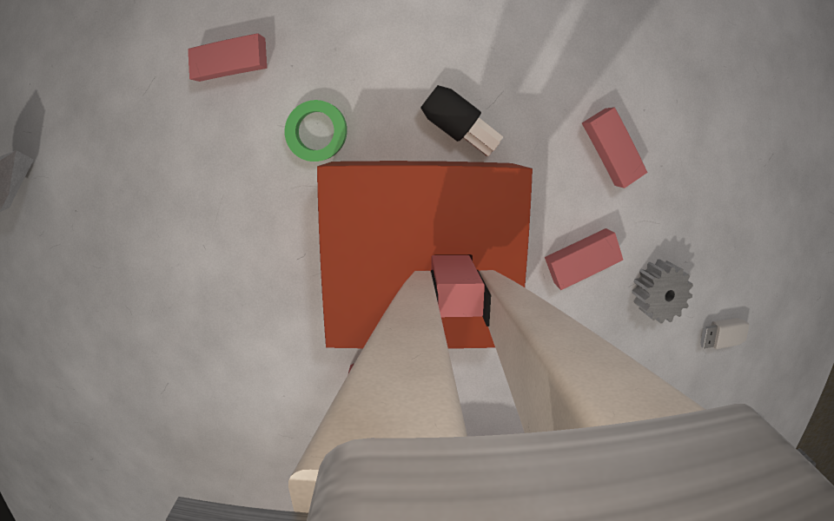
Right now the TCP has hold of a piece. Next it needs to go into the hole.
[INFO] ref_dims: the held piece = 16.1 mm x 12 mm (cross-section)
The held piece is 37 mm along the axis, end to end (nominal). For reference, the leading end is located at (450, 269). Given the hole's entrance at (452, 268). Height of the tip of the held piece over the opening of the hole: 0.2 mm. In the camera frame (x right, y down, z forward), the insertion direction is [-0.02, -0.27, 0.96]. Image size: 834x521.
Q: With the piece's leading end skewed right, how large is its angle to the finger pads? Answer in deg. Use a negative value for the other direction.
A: 0

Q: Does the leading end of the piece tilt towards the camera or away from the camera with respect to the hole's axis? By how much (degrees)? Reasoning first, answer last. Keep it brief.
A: If it were straight, the piece would be seen about 18° from end-on
It's seen about 18° from end-on
Its back end leans 18 - 18 = 0°
Answer: 0°

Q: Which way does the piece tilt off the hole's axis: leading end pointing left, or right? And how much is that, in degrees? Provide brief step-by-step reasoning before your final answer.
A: Leading end at (450, 269)
30 mm back along its center line: (458, 293)
If it were straight, that would be at (458, 293)
The difference has a component of 0.0 px left
At about 2.81 px/mm, that's 0.0 / 2.81 = 0.0 mm
Its back end leans asin(0.0 / 30) = 0° that way
Answer: 0°

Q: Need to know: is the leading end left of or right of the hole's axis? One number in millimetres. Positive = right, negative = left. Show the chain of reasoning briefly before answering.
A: Leading end at (450, 269), hole at (452, 268)
Gap along the axis ≈ 0.2 mm
Pushed straight in, it lands at (450, 269)
Its miss has a component of 2.6 px left
Scale that way ≈ 2.38 px/mm
Offset = 2.6 / 2.38 = 1.1 mm
Answer: -1.1
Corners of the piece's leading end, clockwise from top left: (431, 255), (469, 255), (468, 282), (430, 282)
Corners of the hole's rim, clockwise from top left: (433, 254), (472, 254), (471, 282), (433, 282)
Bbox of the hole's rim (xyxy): [433, 254, 472, 282]
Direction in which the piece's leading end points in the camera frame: [-0.02, -0.27, 0.96]
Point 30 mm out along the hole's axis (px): (461, 292)
